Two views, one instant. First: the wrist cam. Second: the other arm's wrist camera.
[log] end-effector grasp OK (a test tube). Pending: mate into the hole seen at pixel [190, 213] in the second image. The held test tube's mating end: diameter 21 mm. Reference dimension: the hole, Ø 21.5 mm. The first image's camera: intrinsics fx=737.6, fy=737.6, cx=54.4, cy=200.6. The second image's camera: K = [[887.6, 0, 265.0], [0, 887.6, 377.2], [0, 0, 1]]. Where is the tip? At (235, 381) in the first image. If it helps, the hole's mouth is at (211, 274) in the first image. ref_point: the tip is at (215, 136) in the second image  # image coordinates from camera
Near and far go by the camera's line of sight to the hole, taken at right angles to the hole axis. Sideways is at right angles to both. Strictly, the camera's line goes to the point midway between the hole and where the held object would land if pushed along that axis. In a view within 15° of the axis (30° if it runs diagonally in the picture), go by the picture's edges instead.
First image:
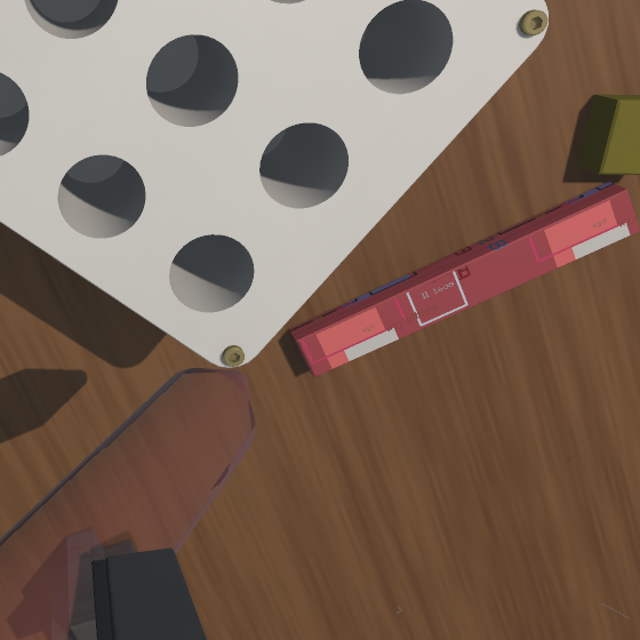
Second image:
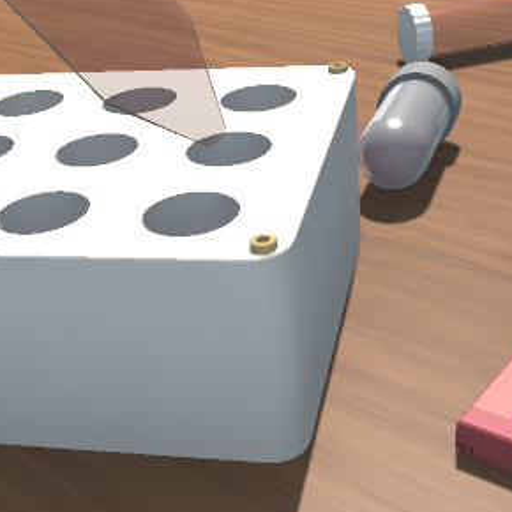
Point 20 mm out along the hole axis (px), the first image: (230, 309)
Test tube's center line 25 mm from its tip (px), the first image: (195, 427)
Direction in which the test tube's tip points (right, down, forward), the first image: [0.53, -0.18, 0.83]
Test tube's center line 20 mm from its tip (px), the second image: (142, 56)
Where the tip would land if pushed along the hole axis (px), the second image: (229, 242)
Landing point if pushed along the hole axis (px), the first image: (215, 334)
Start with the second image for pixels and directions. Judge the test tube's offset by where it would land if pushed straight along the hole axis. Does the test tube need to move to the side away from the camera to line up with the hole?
Yes
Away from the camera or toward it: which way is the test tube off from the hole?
toward
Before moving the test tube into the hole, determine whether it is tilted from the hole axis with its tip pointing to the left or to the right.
Right
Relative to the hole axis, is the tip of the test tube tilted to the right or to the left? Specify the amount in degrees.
33 deg right
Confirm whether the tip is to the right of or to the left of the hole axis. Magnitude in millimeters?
7.1 mm right
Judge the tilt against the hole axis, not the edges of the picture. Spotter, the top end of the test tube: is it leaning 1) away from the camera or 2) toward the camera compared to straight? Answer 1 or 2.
2
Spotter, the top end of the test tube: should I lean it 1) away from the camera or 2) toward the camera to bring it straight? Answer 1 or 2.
1
